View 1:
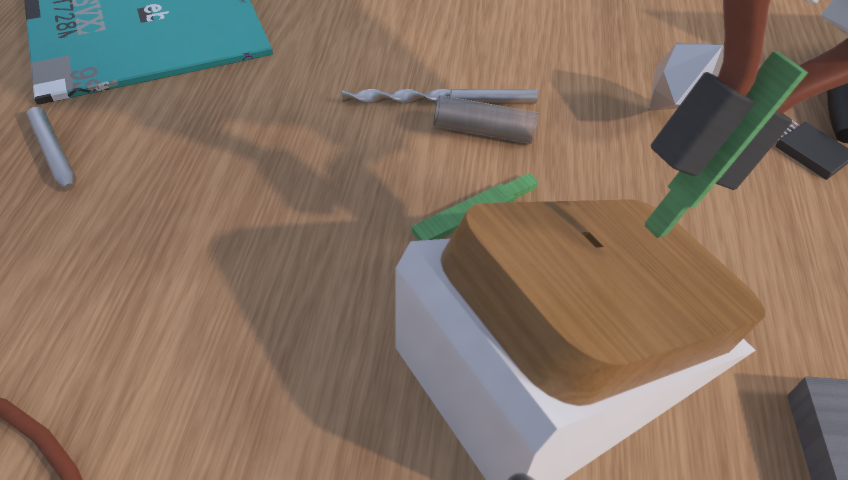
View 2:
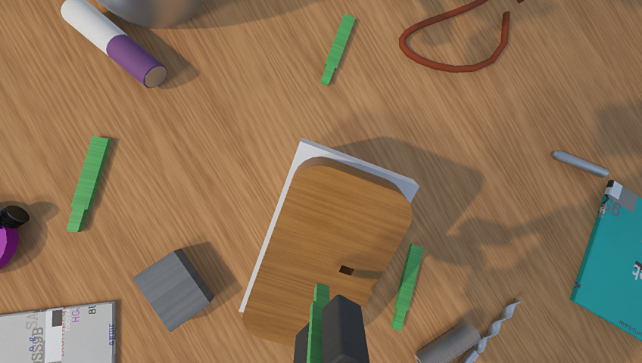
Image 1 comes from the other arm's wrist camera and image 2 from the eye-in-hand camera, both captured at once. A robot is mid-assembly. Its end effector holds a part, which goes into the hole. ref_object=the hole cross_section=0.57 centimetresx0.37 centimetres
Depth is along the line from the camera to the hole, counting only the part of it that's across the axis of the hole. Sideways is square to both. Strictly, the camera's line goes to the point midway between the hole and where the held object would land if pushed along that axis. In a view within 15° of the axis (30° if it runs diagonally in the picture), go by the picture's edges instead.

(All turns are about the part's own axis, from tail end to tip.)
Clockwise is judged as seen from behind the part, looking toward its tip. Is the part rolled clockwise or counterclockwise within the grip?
counterclockwise
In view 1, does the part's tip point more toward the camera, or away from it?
away
